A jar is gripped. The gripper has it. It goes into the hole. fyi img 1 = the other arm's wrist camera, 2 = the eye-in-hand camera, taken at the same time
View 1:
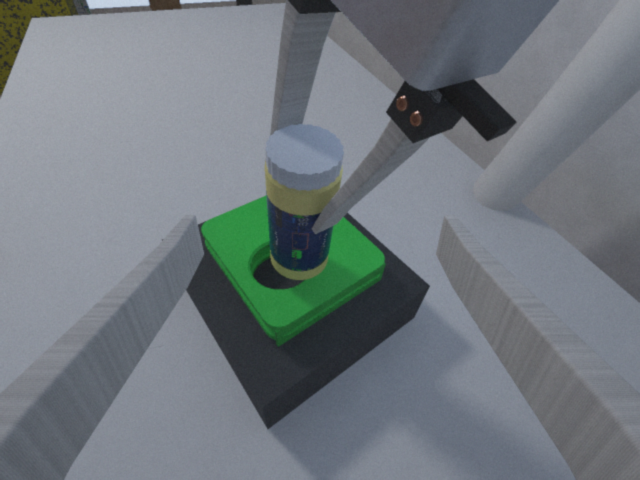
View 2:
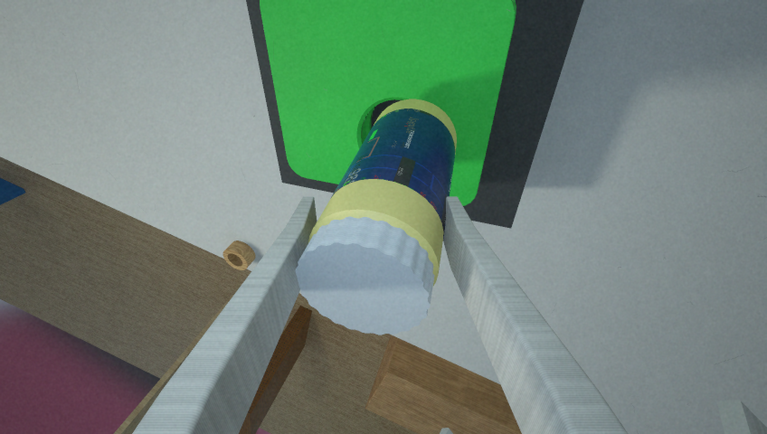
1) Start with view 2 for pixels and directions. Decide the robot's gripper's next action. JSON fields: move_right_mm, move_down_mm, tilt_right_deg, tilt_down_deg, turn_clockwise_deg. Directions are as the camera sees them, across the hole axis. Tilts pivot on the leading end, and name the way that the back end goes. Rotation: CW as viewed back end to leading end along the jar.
{"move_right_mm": -12.9, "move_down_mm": 10.5, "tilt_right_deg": -5, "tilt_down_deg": -2, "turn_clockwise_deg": 0}
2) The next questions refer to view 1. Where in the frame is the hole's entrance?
(280, 263)
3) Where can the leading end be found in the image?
(299, 256)
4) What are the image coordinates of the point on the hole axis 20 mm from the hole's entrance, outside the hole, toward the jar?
(279, 248)
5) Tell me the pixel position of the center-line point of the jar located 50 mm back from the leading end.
(301, 216)
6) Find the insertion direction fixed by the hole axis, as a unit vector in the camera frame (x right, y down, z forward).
[-0.05, 0.67, 0.74]
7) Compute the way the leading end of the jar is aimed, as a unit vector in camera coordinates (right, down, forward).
[-0.08, 0.60, 0.80]
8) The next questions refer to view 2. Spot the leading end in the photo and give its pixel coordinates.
(414, 139)
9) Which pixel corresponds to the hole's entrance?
(398, 142)
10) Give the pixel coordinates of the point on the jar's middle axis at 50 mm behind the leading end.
(396, 189)
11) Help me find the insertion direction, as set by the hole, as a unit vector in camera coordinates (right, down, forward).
[0.32, -0.59, 0.75]
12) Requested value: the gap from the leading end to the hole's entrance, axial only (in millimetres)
14.6 mm
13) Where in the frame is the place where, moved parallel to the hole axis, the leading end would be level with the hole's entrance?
(420, 129)
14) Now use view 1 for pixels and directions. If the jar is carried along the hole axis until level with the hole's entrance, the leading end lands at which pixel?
(299, 267)
